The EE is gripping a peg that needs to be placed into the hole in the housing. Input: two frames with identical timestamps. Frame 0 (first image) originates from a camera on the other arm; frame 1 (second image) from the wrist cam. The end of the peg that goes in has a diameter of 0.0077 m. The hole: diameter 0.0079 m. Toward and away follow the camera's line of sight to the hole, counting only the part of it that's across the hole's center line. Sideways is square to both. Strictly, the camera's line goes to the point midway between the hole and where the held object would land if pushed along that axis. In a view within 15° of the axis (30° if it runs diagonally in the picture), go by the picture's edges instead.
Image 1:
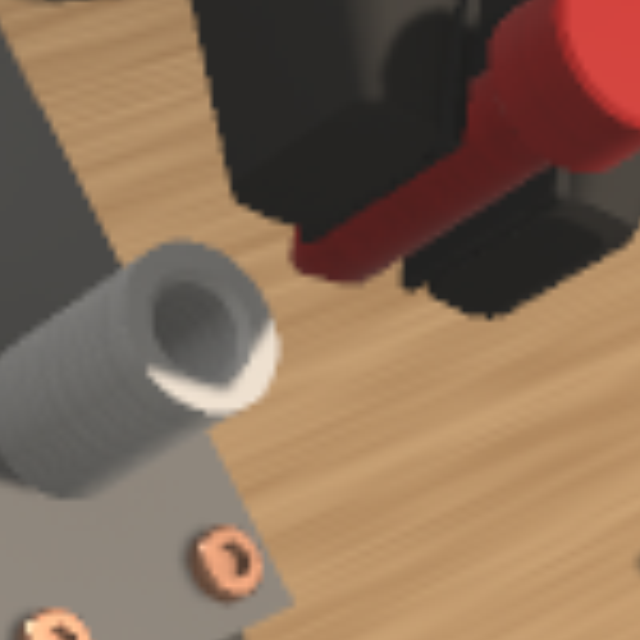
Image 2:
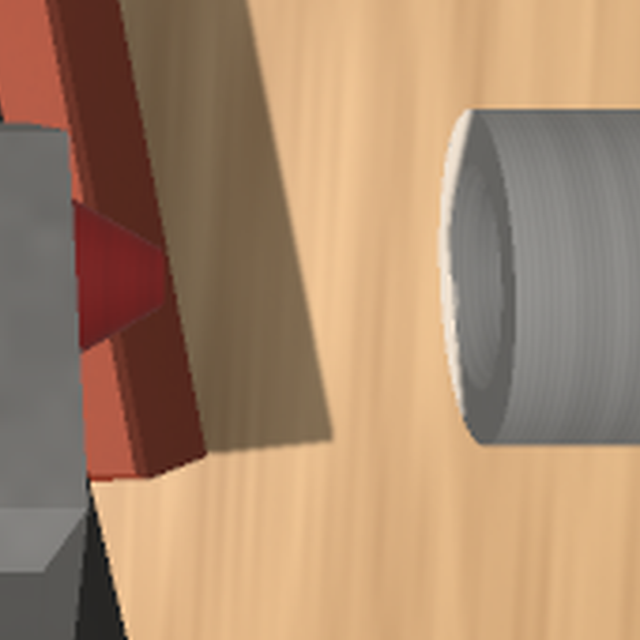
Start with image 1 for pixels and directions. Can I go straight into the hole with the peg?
Yes. It's lined up and straight, so slide it straight in.
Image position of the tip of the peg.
[303, 260]
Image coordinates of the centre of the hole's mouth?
[201, 325]
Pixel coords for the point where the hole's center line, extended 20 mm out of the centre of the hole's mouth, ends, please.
[353, 227]
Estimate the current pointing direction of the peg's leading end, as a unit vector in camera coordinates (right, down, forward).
[-0.53, 0.41, 0.74]
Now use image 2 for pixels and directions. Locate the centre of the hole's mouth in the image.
[474, 275]
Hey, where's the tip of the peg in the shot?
[161, 277]
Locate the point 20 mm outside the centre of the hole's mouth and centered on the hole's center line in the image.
[11, 275]
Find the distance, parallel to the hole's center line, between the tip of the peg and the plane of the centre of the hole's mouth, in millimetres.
13.5 mm
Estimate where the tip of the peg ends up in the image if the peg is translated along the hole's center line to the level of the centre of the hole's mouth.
[474, 277]
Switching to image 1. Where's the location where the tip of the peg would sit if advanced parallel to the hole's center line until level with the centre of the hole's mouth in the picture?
[202, 325]
